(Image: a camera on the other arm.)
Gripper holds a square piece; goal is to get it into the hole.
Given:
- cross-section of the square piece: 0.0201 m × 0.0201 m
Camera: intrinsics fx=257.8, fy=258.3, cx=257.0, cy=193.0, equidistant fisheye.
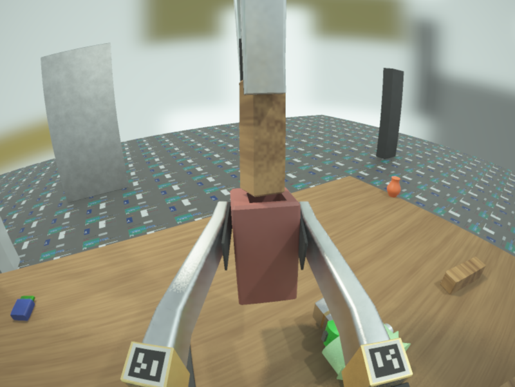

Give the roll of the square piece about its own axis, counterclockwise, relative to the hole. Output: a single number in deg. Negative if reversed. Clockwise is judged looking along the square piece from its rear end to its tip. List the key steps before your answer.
Across its tip, its midline runs from x=248, y=193 to x=274, y=189
Matched to the hole, that would run from x=247, y=191 to x=276, y=190
So it's rolled about 19° counterclockwise
Answer: 19
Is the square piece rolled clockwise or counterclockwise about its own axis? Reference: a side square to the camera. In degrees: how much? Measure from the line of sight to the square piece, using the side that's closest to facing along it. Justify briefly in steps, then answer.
Across its tip, its midline runs from x=248, y=193 to x=274, y=189
Square to the camera, that would run from x=247, y=191 to x=276, y=191
So it's rolled about 27° counterclockwise
Answer: Counterclockwise, 27 degrees
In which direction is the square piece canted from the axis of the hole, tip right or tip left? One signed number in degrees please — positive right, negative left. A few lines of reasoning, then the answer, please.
Tip at x=261, y=191
50 mm back along its center line: x=261, y=107
If it were straight, that would be at x=259, y=107
The difference has a component of 2.4 px right
At about 1.74 px/mm, that's 2.4 / 1.74 = 1.4 mm
Its rear end leans asin(1.4 / 50) = 2° that way, so its tip points left
Answer: -2
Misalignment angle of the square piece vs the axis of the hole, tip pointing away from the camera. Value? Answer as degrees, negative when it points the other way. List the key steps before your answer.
If it were straight, the square piece would be seen about 74° from end-on
It's seen about 75° from end-on
Its rear end leans 75 - 74 = 1° farther from the camera, so its tip points closer to the camera
Answer: -1
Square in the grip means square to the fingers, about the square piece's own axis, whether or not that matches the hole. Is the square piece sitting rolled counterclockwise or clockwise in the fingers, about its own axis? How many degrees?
Counterclockwise, 19 degrees
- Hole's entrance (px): x=265, y=196
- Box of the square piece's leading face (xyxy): [242, 186, 281, 196]
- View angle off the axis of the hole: 73 degrees
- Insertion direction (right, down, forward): [0.03, 0.96, 0.28]
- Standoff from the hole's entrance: 2.8 mm
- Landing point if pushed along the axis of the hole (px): x=262, y=195
